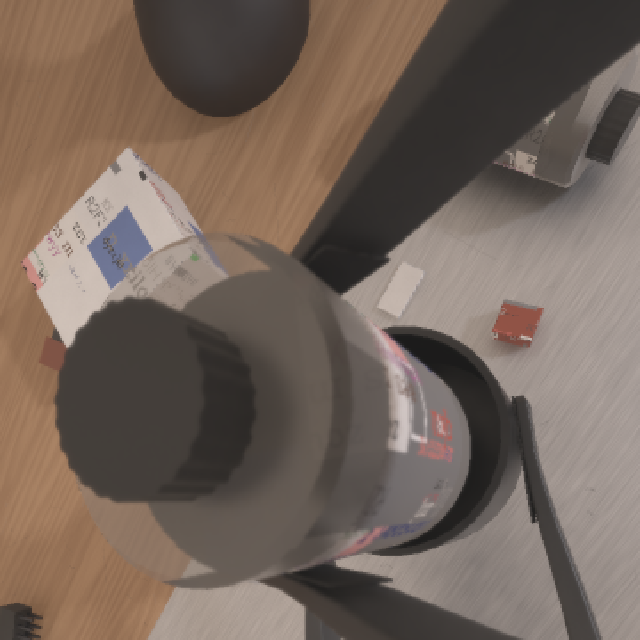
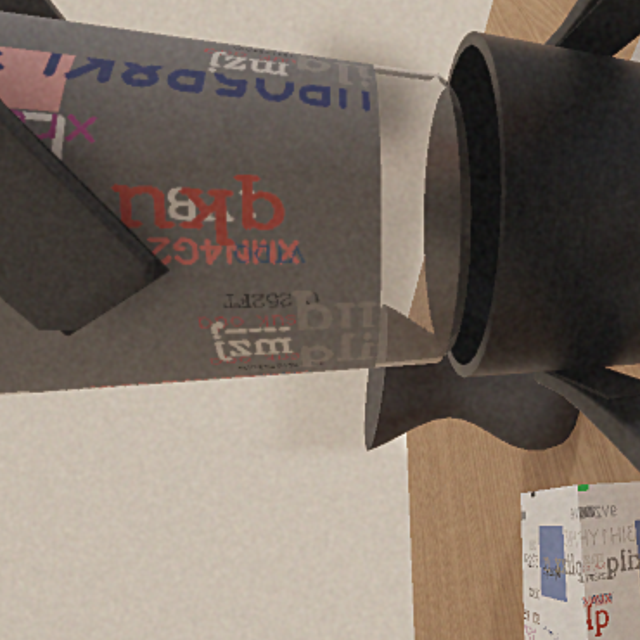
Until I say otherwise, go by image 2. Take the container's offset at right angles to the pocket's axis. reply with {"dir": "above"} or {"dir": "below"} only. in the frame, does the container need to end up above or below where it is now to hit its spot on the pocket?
{"dir": "above"}
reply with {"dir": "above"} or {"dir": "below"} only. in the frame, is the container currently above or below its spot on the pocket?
{"dir": "below"}
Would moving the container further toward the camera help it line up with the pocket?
No
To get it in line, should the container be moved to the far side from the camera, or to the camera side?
To the far side from the camera, 3.5 mm.
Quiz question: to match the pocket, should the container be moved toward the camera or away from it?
Away from it
